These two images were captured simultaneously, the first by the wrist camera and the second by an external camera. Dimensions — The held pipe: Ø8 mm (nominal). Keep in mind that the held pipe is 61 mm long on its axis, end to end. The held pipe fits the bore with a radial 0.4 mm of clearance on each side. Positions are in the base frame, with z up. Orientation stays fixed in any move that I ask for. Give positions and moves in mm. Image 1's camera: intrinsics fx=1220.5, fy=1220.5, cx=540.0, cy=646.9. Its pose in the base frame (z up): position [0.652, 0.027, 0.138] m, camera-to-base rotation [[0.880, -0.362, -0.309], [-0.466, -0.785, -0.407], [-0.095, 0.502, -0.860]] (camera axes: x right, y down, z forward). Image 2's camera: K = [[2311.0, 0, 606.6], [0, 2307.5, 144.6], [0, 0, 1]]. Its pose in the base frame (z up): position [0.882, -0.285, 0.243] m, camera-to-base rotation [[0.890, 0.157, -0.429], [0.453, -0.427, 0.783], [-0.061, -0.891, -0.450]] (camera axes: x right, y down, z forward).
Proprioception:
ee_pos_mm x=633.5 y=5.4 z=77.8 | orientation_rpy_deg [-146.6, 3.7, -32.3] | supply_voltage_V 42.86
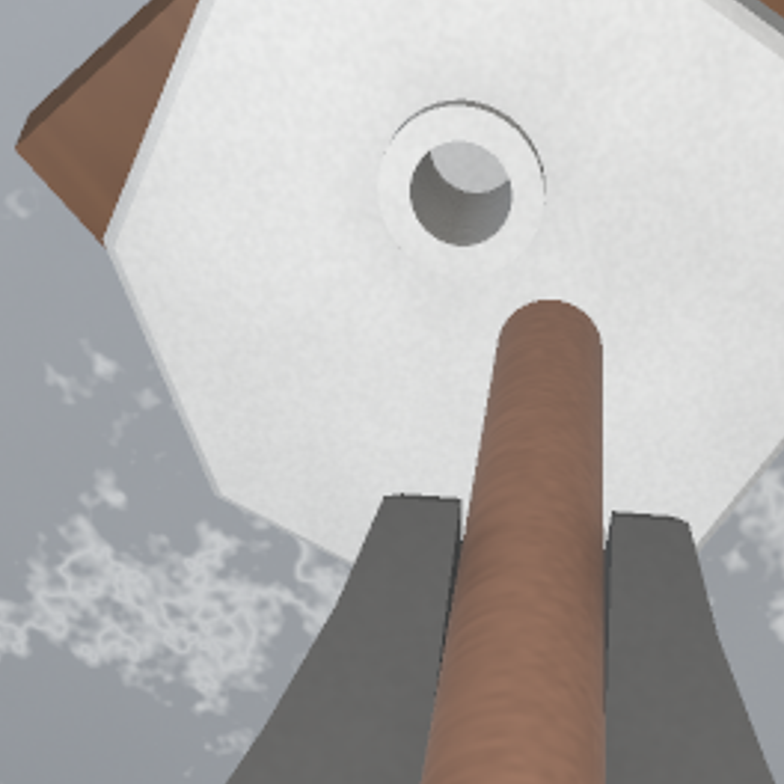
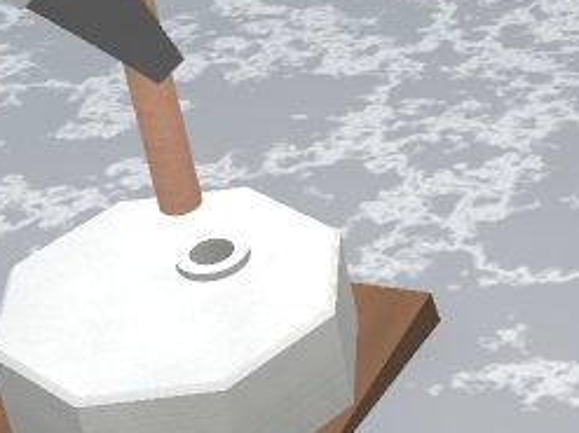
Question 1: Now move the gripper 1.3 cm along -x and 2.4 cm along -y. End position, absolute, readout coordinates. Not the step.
x=620.5 y=-18.6 z=77.8

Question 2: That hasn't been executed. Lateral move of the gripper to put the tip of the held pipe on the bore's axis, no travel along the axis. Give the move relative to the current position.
x=-4.0 y=9.4 z=1.1
